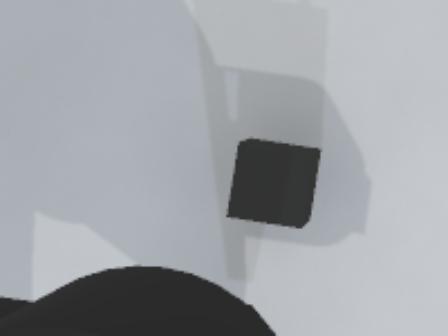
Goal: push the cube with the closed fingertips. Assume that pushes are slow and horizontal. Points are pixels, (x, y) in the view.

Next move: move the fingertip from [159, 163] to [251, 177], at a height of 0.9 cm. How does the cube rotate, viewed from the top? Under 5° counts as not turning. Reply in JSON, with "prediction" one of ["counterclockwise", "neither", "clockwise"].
{"prediction": "neither"}

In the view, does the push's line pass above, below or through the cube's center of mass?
Through it

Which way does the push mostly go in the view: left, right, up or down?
right
